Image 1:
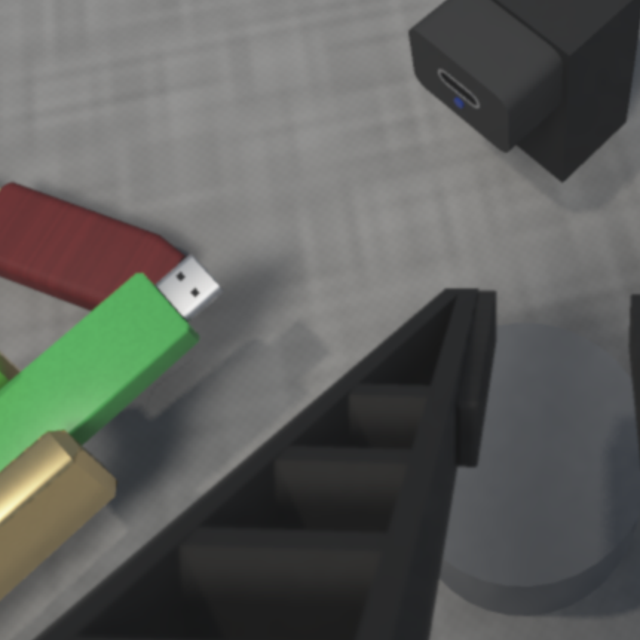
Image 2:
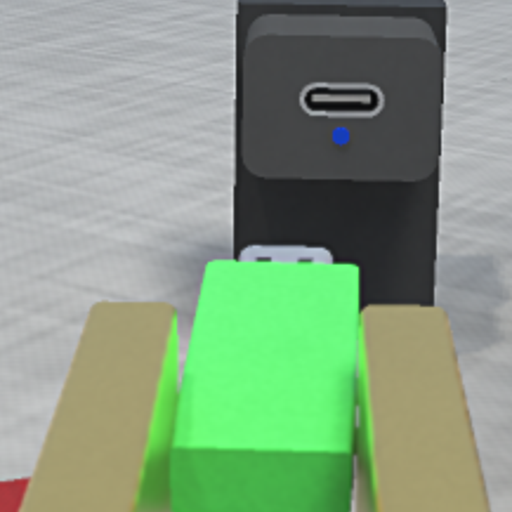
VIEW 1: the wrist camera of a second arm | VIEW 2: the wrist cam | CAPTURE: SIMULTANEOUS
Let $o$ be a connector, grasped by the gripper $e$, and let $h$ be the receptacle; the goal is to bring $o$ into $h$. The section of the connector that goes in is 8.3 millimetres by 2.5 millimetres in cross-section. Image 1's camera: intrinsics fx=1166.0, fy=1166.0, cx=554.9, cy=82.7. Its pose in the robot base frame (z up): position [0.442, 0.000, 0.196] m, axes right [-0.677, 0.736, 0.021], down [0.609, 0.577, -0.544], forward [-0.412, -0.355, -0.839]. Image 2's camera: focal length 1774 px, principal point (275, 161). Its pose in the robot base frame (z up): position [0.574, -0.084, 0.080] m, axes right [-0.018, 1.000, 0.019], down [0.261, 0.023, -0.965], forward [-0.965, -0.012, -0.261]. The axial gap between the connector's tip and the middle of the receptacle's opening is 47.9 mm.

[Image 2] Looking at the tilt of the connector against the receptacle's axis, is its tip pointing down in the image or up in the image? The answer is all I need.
Up
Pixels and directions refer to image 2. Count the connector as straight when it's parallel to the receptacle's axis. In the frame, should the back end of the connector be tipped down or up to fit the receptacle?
up
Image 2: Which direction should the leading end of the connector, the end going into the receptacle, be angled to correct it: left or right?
left
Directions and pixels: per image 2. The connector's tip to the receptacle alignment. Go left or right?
Right
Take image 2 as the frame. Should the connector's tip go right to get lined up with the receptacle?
Yes
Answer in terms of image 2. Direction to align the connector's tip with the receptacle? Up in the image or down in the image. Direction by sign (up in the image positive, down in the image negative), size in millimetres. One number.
3.4
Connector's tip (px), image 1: (208, 272)
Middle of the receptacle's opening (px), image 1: (458, 88)
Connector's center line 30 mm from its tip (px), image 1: (42, 416)
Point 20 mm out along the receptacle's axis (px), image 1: (368, 166)
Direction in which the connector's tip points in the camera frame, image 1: [0.70, -0.64, 0.32]
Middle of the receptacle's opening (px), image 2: (341, 100)
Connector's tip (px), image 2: (286, 258)
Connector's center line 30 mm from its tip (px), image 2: (267, 422)
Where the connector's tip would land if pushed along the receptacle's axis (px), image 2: (291, 128)
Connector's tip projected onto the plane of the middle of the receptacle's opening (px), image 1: (435, 79)
